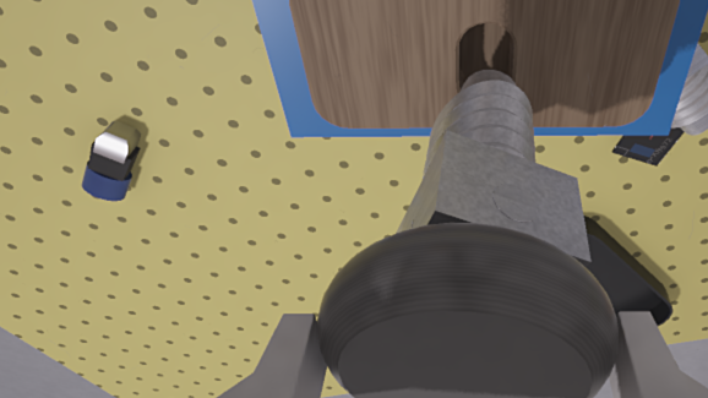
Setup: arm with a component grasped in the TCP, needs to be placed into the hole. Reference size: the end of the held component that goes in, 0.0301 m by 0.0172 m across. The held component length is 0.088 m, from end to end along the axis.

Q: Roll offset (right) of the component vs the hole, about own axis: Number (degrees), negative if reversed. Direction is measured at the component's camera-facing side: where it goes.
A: 23
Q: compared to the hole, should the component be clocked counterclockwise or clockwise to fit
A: counterclockwise
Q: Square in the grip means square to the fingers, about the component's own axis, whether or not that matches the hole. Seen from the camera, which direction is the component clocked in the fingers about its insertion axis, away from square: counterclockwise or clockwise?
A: clockwise
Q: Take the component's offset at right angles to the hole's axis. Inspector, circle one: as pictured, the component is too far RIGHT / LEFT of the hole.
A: Left
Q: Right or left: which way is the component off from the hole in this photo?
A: It's off to the left.
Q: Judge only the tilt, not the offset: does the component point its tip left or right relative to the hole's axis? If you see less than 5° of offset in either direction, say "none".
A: none
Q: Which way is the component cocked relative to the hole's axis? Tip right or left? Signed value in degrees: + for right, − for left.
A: 4
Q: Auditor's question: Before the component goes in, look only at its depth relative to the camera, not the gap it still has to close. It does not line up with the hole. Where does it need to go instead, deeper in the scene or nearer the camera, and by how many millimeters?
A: Nearer the camera, 8.0 mm
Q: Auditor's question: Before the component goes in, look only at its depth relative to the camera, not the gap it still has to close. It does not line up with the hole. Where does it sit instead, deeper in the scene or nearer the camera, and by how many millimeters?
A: Deeper in the scene, 8.0 mm
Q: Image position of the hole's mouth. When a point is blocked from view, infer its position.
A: [486, 68]
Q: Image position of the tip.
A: [481, 107]
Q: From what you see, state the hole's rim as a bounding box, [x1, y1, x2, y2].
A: [458, 24, 514, 107]
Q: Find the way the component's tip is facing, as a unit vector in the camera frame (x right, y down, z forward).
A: [0.06, -0.64, 0.77]
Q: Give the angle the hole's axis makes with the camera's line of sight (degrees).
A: 30
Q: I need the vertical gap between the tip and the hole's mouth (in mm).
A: 10.3
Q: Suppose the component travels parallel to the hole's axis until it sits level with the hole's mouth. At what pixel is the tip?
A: [480, 90]
